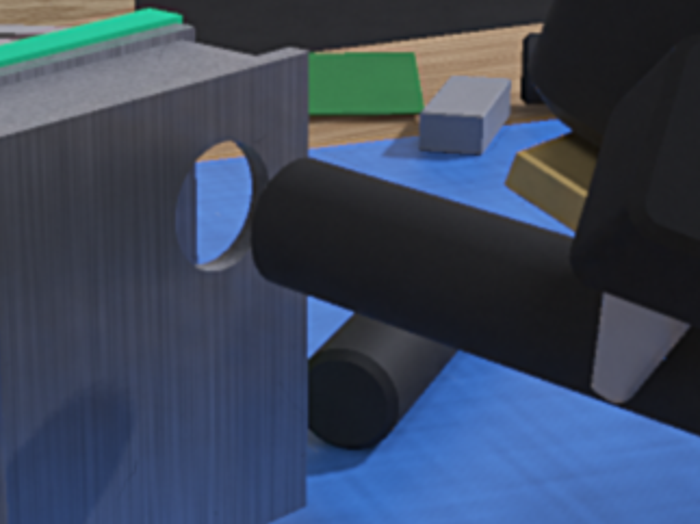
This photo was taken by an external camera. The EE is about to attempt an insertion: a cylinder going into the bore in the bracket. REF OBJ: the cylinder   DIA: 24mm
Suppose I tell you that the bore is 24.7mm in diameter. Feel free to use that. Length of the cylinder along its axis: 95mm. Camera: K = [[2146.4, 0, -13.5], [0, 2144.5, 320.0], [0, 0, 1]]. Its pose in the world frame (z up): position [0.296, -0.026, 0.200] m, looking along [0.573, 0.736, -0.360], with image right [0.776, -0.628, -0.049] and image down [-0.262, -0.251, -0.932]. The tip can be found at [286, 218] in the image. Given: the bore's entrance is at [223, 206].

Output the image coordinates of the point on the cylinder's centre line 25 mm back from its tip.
[396, 254]
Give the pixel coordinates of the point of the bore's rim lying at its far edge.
[265, 219]
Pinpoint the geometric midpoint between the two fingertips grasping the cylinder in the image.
[662, 365]
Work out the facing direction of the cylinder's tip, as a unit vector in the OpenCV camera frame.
[-0.67, -0.29, 0.68]
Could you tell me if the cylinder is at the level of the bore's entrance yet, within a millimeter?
no
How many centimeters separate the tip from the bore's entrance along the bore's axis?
1.16 cm
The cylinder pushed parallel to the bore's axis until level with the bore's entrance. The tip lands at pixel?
[240, 204]
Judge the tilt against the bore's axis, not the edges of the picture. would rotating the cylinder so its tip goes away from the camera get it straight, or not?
yes
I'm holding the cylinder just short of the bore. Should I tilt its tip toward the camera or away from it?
Away from the camera.
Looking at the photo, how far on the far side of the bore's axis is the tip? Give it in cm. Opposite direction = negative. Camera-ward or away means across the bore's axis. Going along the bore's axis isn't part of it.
0.44
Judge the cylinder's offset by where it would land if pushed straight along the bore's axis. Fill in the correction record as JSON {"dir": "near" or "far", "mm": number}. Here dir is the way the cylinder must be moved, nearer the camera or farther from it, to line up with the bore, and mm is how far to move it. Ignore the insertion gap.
{"dir": "near", "mm": 4.4}
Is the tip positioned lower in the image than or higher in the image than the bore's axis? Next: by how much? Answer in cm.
0.12 cm higher
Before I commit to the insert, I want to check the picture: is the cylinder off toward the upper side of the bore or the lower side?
It's off toward the upper side in the picture.
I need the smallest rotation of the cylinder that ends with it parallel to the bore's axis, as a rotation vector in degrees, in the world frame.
[-3, 0, -3]
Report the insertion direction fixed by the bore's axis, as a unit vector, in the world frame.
[0.00, 1.00, 0.00]
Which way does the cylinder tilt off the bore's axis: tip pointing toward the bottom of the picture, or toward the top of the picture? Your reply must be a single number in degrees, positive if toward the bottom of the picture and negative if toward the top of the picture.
-1
